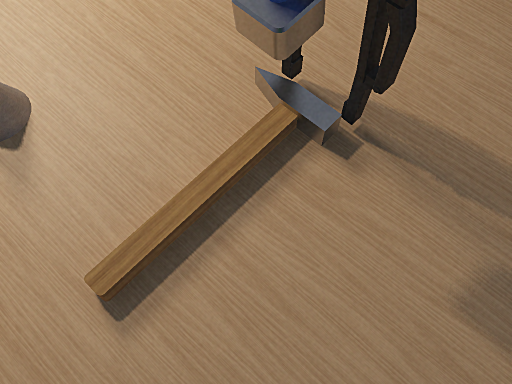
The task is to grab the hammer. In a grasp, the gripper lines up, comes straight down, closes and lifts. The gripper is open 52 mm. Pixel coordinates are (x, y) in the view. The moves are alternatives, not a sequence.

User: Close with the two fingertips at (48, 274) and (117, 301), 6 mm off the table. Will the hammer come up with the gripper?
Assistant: No.

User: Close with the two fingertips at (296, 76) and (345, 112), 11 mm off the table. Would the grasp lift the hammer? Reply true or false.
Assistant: false

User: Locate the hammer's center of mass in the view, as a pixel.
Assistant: (287, 118)
